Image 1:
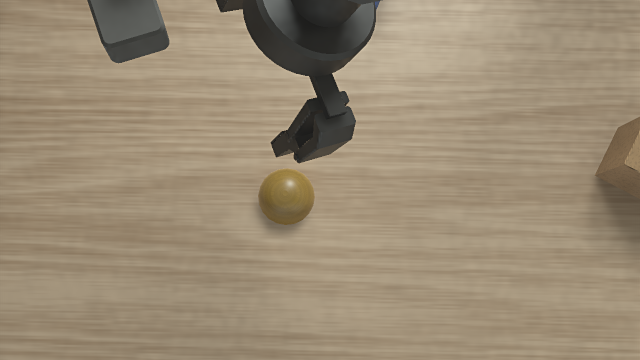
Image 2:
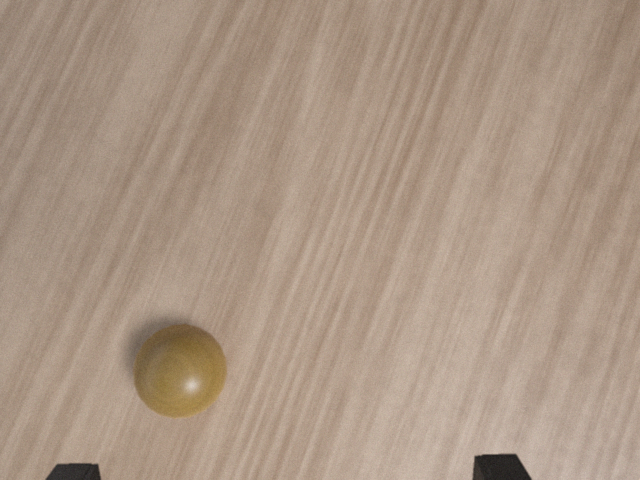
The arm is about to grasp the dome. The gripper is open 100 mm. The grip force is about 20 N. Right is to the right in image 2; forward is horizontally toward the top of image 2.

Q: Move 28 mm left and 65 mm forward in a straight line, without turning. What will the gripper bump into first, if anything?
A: Nothing
